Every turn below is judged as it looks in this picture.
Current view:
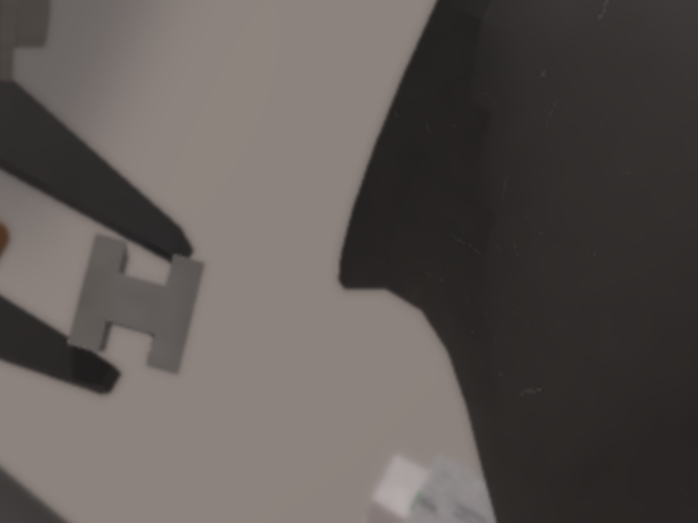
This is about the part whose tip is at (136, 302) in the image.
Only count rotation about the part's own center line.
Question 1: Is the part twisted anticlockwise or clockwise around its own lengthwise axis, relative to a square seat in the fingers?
anticlockwise
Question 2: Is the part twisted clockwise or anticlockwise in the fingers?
anticlockwise
